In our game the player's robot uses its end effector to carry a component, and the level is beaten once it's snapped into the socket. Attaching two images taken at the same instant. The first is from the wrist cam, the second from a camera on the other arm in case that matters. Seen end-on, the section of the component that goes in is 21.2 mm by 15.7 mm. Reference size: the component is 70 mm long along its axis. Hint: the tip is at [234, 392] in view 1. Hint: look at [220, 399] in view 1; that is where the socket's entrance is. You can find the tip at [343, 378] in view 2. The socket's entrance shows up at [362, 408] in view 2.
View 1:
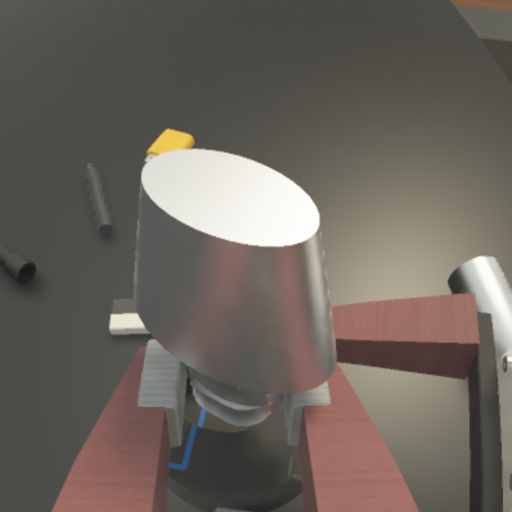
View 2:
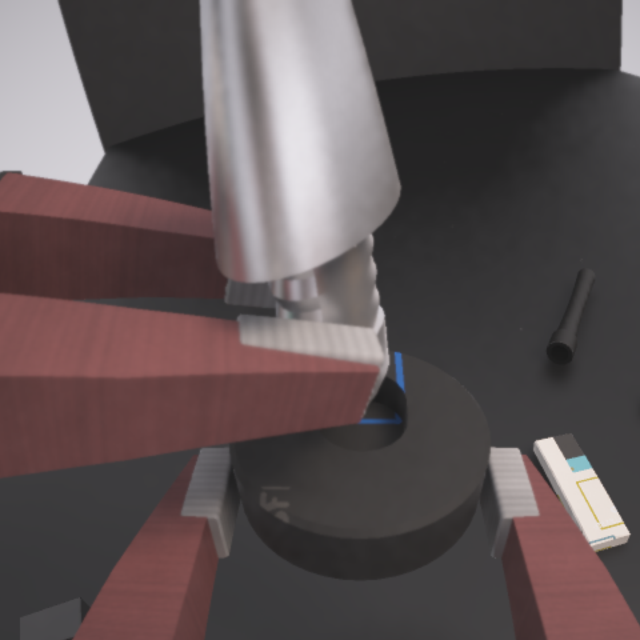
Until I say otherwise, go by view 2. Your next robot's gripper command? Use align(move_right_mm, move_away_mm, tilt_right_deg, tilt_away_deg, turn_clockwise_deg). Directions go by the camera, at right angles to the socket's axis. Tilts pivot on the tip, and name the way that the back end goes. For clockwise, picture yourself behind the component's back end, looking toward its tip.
align(3.7, 4.3, 6, 0, -19)

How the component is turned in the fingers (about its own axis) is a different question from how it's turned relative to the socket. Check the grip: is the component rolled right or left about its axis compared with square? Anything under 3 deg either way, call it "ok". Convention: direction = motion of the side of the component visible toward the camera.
left
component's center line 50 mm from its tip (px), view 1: [229, 274]
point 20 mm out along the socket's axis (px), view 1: [218, 359]
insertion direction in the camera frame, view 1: [0.01, 0.54, 0.84]
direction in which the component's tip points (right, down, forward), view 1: [0.02, 0.44, 0.90]
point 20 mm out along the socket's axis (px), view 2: [362, 329]
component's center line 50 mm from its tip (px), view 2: [298, 114]
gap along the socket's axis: 11.7 mm
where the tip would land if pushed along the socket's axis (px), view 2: [344, 423]
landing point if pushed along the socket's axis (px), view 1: [234, 413]

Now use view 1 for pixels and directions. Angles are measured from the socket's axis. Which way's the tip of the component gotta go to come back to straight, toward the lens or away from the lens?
Toward

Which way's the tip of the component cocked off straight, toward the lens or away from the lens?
Away

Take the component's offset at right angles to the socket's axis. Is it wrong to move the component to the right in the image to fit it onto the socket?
Yes

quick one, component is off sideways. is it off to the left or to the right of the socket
to the right
